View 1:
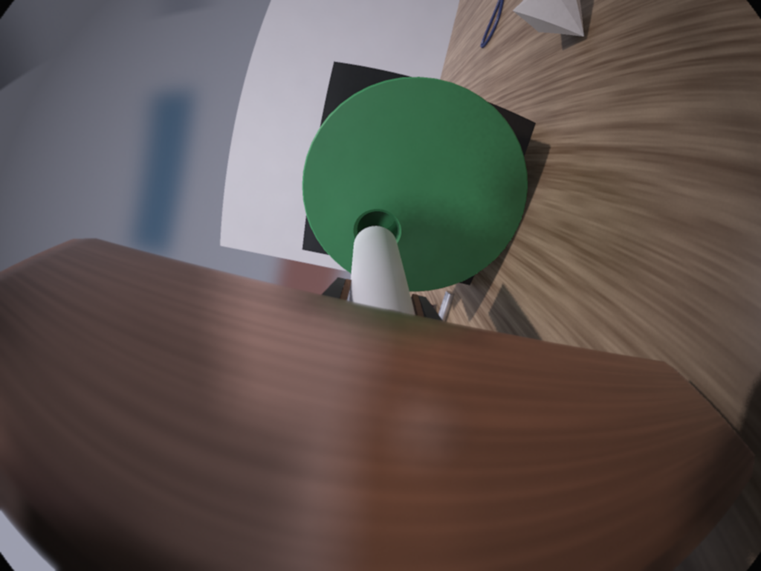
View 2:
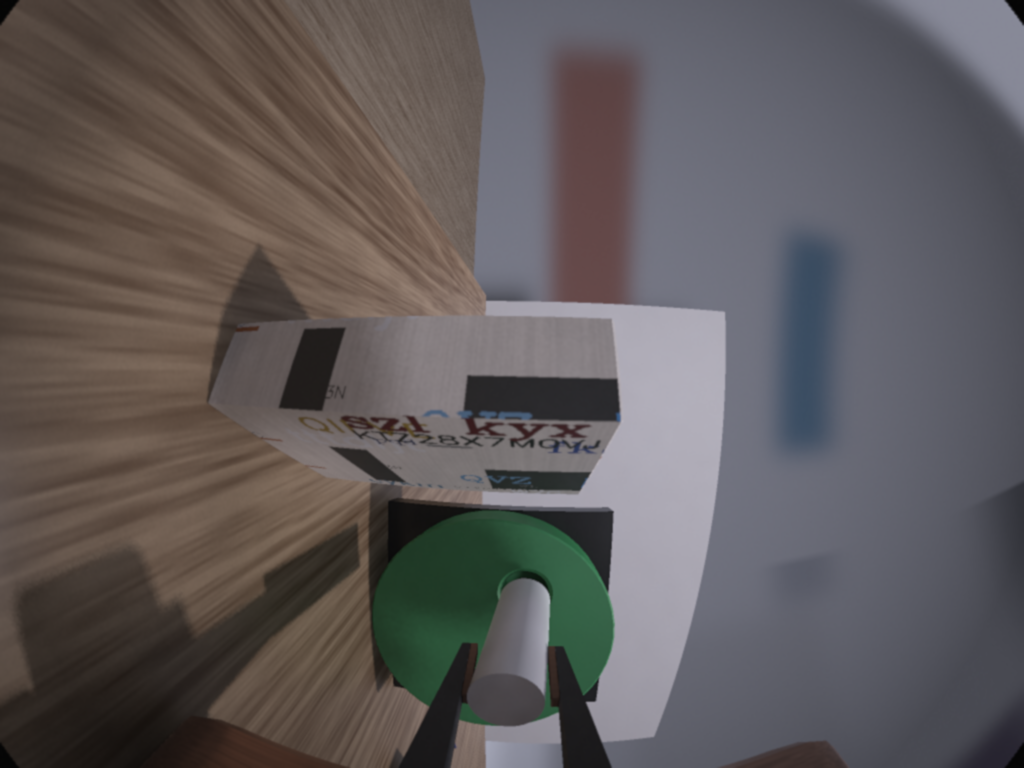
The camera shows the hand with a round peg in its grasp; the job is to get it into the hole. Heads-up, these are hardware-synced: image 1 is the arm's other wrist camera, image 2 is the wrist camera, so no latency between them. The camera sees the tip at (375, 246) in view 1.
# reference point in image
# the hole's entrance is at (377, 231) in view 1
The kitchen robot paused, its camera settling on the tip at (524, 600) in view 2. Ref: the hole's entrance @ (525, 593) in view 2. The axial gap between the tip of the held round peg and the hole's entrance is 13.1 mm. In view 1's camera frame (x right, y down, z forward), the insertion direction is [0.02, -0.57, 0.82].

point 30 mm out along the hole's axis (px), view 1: (375, 261)
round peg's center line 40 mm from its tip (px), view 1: (379, 292)
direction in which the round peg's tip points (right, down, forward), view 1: [-0.05, -0.51, 0.86]
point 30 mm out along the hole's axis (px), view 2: (523, 621)
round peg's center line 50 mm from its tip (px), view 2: (511, 671)
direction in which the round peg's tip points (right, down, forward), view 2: [0.11, 0.10, 0.99]
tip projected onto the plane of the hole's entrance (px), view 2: (525, 589)
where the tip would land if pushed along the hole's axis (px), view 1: (376, 234)
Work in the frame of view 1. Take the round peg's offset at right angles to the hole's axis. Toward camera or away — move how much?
2 mm toward the camera.
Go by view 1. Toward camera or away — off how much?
2 mm away from the camera.
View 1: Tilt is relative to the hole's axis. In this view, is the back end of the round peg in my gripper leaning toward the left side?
No
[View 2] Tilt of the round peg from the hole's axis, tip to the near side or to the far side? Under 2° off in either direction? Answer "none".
near side
